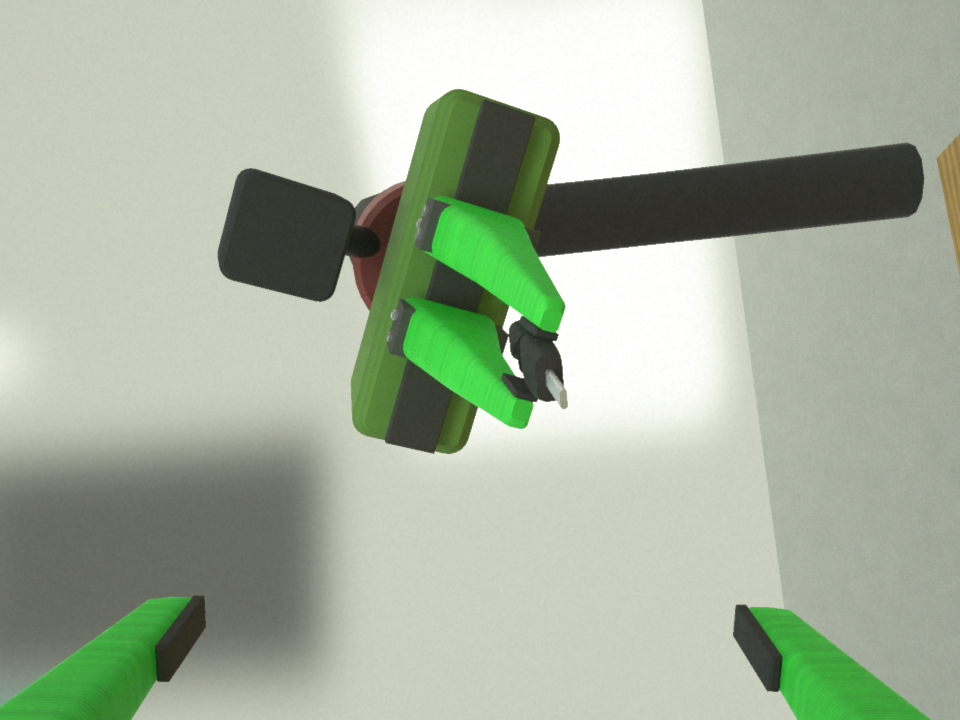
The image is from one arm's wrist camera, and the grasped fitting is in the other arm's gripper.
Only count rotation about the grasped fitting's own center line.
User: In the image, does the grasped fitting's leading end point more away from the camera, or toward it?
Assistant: Toward
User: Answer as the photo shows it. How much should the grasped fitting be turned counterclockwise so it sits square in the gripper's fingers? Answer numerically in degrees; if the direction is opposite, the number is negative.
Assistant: -23
